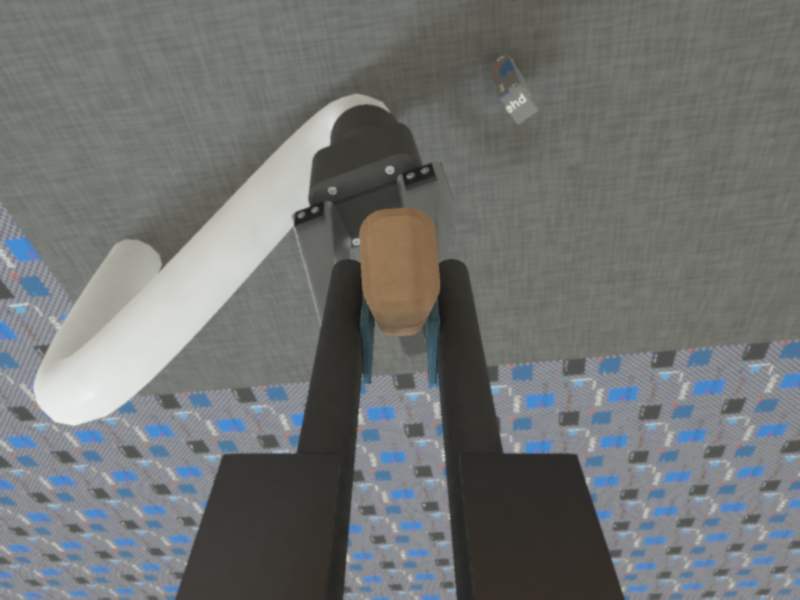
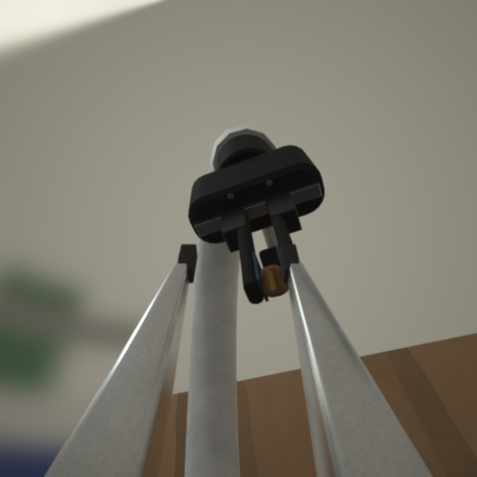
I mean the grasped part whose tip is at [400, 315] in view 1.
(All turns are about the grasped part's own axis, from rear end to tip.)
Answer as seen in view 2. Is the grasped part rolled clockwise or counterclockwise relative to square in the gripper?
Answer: clockwise

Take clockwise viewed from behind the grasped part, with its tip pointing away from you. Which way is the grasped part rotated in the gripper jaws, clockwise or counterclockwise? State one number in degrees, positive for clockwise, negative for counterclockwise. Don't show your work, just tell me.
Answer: -4
